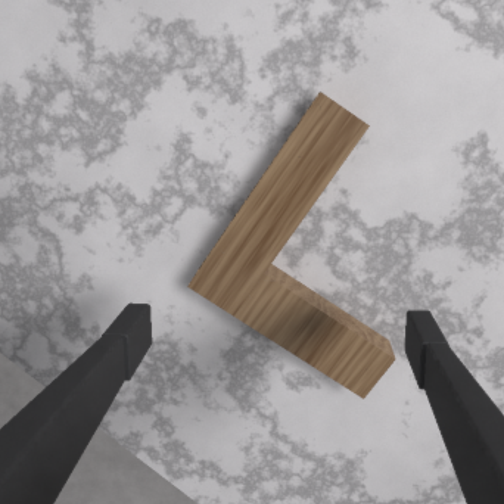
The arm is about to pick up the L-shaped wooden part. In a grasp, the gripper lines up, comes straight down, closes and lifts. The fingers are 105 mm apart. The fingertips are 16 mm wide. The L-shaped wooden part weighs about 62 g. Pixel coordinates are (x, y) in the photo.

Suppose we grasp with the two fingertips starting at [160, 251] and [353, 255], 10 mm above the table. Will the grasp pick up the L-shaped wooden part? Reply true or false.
true
